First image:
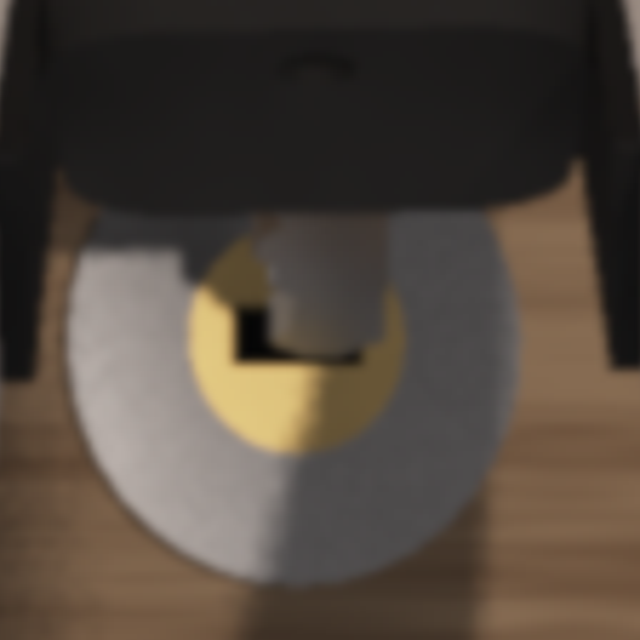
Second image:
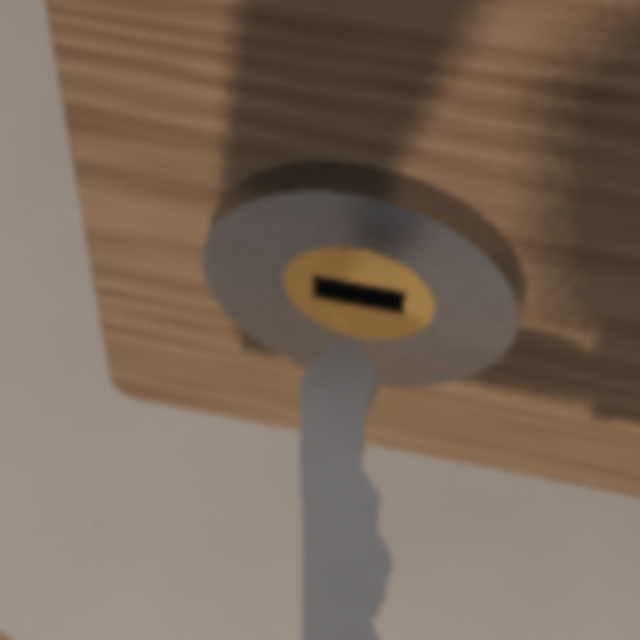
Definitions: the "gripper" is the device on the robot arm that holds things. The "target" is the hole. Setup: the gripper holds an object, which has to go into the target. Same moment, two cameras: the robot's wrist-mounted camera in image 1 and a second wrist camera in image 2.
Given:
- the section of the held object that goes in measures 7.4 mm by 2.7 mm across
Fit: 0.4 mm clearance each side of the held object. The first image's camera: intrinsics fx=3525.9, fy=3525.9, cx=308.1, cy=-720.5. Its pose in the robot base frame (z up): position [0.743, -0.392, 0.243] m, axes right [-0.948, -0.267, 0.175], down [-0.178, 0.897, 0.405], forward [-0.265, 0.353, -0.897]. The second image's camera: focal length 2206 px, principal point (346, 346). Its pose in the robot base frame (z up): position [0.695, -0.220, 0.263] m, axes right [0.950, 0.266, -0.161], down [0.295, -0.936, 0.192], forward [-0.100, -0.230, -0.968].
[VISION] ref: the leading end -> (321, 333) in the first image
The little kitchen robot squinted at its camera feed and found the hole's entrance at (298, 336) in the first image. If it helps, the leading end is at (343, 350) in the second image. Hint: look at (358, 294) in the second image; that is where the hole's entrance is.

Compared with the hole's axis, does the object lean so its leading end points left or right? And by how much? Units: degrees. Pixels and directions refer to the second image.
left, 15°
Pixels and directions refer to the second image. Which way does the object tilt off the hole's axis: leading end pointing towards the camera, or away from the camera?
towards
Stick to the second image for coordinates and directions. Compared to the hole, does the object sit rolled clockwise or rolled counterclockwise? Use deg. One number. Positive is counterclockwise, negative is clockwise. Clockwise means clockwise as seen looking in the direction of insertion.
-1
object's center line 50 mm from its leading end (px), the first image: (316, 14)
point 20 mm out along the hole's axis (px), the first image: (381, 308)
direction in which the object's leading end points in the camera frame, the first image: [0.01, 0.55, 0.84]
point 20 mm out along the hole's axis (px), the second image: (305, 489)
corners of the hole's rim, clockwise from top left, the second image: (312, 274), (405, 291), (404, 314), (313, 297)
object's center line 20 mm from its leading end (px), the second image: (347, 577)
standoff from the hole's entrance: 6.2 mm
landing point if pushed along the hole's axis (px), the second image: (359, 292)
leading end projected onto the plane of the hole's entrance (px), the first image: (297, 342)
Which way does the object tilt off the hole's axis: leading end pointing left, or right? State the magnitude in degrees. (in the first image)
right, 14°
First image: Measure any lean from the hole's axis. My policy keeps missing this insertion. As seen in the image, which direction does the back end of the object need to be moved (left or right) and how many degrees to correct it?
Right, 14 degrees
